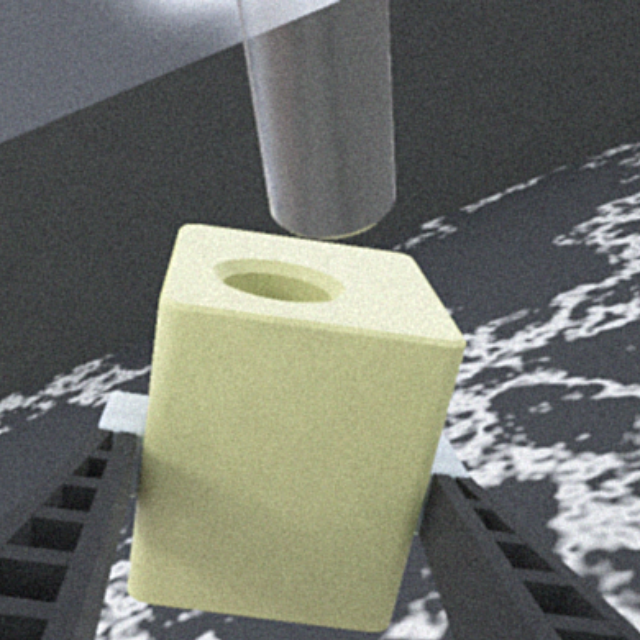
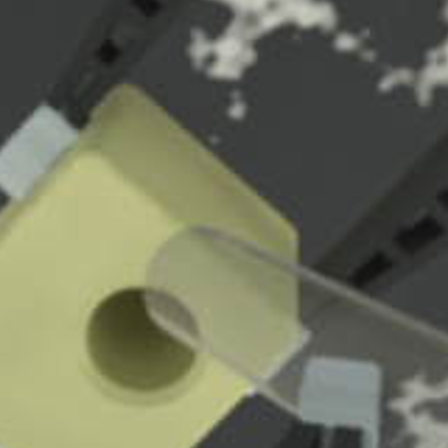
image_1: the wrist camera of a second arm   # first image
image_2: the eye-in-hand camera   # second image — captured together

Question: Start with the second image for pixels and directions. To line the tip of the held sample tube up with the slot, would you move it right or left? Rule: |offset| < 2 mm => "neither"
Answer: left
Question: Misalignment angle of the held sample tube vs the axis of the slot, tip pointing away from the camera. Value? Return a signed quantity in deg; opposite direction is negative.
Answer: +11
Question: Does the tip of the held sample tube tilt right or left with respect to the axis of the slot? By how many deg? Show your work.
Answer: Tip at (195, 281)
50 mm back along its center line: (359, 371)
If it were straight, that would be at (167, 416)
The difference has a component of 176.9 px right
At about 8.27 px/mm, that's 176.9 / 8.27 = 21.4 mm
Its back end leans asin(21.4 / 50) = 25° that way, so its tip points left
=> left, 25 degrees
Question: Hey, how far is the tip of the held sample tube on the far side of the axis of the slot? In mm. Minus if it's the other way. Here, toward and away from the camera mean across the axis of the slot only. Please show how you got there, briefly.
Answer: The second image: tip at (195, 281), slot at (141, 344)
The first image: tip at (332, 205), slot at (279, 279)
Let g be the gap along the axis, d the offset away from the second image's camera, and s the offset to the right in the second image
s ≈ 5.8 mm
In the second image it looks -11.2 mm out along the axis: 0.37 g + 0.93 d - 0.03 s = -11.2
In the first image it looks 11.4 mm out along the axis: 0.96 g + 0.24 d - 0.16 s = 11.4
Solving: g = 17.6 mm, d = -18.8 mm
=> -18.8
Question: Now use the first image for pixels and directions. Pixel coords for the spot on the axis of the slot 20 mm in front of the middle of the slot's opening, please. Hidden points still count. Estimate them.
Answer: (299, 160)
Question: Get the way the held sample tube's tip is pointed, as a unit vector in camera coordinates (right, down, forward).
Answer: [0.17, 0.69, 0.70]
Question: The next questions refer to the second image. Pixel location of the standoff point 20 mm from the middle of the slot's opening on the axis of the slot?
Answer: (128, 391)
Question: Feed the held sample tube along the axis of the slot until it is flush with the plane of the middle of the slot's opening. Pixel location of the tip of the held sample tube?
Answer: (202, 246)
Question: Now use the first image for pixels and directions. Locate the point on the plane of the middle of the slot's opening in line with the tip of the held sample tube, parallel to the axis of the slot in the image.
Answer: (310, 322)
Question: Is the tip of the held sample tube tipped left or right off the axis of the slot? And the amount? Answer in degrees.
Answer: right, 14 degrees
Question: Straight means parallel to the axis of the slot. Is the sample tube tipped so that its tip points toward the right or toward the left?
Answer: Its tip points toward the right.
